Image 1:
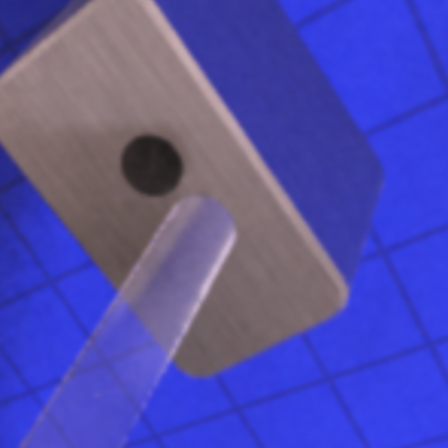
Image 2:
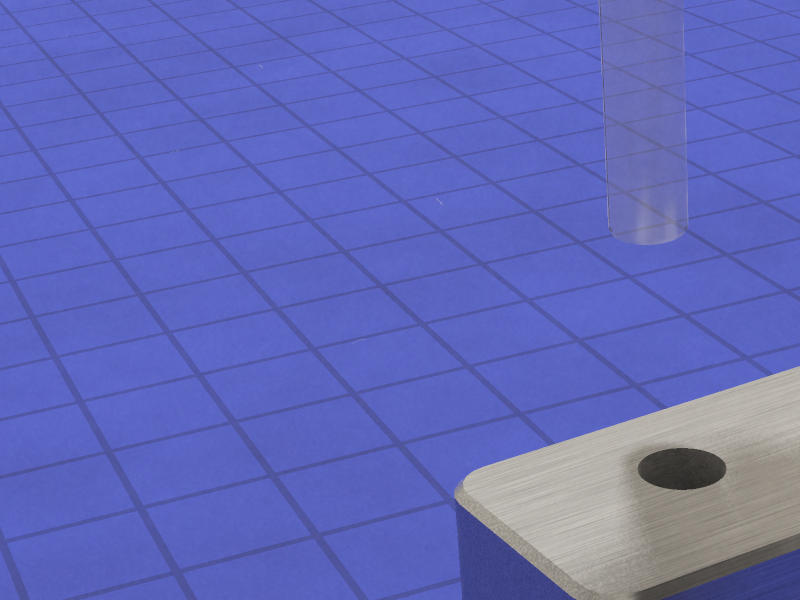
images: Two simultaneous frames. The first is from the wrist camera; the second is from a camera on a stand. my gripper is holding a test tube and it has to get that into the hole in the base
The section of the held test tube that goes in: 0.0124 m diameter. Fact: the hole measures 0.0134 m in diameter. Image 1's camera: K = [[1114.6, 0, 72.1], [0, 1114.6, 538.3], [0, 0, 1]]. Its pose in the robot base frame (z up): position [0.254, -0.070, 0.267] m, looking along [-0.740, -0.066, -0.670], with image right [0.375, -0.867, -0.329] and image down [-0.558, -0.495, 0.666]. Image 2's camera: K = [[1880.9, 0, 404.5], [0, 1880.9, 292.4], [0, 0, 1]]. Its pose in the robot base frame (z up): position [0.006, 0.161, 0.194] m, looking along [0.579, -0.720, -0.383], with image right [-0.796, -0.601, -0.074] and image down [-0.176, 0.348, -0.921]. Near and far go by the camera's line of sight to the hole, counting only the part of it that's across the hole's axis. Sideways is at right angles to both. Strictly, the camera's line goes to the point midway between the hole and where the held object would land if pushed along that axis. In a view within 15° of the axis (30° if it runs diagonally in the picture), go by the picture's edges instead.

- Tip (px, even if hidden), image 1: x=203, y=225
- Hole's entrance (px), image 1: x=151, y=166
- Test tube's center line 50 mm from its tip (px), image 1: x=109, y=383
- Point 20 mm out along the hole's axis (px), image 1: x=122, y=211
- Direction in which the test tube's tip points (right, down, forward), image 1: [0.36, -0.66, 0.66]
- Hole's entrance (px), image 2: x=681, y=468
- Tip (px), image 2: x=648, y=230
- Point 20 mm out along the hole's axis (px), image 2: x=679, y=348
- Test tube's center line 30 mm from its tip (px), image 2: x=642, y=44
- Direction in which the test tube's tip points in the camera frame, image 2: [0.08, 0.91, 0.41]
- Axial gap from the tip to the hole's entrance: 31.4 mm
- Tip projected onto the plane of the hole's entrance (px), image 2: x=653, y=412
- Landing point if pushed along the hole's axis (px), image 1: x=242, y=149
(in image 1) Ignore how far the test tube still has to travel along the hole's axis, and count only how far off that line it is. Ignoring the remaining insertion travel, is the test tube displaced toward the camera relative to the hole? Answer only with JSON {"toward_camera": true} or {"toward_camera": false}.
{"toward_camera": true}
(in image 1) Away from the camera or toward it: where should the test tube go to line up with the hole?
Away from it
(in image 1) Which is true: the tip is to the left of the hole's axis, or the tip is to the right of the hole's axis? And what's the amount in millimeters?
Right, 14.2 mm
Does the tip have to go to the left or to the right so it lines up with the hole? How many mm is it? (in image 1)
Left, 14.2 mm
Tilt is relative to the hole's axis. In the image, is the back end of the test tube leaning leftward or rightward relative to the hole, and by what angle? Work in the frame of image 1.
Leftward, 2°
